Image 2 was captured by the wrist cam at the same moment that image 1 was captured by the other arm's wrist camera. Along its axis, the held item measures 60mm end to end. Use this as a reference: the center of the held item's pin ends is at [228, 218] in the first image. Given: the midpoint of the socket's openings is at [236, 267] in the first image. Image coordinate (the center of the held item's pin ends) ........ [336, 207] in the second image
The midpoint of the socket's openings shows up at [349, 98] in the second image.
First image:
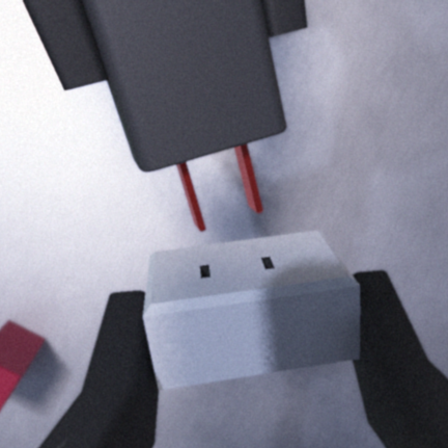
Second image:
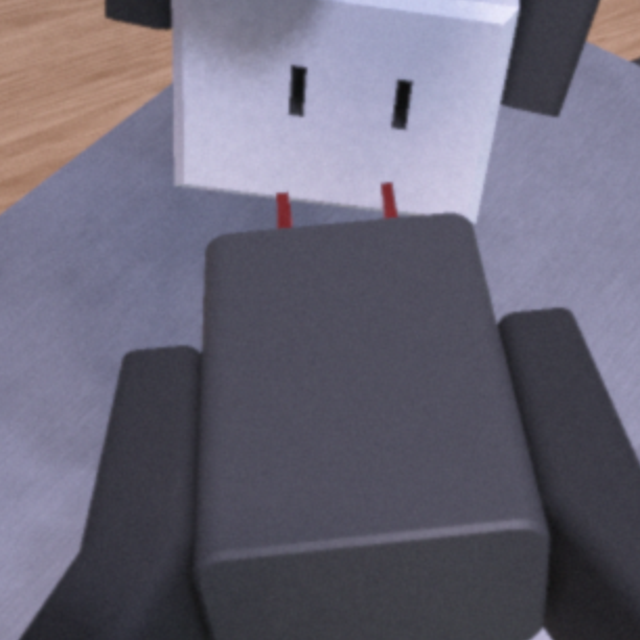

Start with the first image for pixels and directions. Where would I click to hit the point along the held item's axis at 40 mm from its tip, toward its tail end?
[171, 11]
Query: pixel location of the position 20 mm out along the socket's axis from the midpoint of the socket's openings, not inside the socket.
[224, 167]
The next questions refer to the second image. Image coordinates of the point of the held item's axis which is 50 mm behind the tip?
[368, 516]
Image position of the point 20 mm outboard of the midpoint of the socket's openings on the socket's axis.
[336, 188]
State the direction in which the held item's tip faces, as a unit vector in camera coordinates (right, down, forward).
[-0.10, -0.69, 0.72]
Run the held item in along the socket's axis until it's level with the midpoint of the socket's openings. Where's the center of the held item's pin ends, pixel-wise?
[340, 178]
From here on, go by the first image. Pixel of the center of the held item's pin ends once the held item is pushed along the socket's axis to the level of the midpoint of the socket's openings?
[232, 247]
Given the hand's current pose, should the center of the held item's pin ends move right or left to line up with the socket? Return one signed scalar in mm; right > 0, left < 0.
0.4
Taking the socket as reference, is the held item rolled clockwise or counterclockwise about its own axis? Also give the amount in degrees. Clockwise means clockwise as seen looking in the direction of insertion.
Counterclockwise, 10 degrees
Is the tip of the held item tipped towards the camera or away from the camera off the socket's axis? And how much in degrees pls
0 degrees
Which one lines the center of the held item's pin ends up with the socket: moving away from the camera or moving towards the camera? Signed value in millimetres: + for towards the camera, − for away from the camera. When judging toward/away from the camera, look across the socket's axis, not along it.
11.5
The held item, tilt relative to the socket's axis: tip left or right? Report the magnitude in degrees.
Right, 8 degrees
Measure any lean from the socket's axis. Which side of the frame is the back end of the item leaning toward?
Left
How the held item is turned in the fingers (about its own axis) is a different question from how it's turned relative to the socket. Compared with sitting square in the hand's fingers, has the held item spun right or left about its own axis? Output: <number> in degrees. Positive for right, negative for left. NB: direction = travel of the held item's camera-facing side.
0
